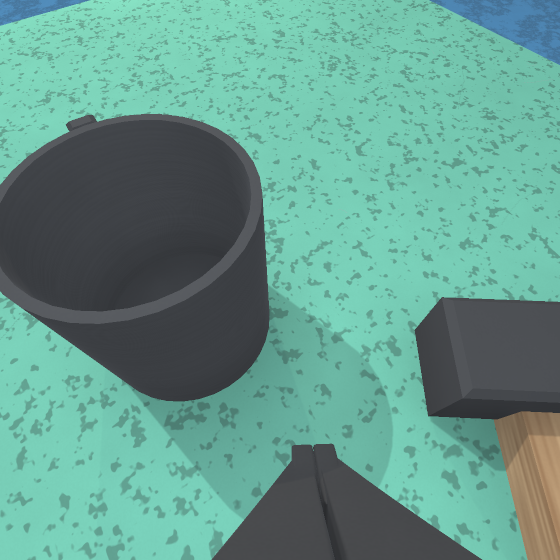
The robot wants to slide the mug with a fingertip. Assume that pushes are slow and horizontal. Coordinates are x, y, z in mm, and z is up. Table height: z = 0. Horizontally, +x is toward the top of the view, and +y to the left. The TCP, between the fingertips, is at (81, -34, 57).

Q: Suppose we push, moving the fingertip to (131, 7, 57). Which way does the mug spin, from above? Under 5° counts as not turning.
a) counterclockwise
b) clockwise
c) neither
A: c

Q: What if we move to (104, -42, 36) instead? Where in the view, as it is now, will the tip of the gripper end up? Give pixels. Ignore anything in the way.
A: (327, 393)

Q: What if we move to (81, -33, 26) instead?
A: (302, 462)

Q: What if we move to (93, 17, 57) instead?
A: (148, 412)

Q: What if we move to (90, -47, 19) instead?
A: (336, 439)
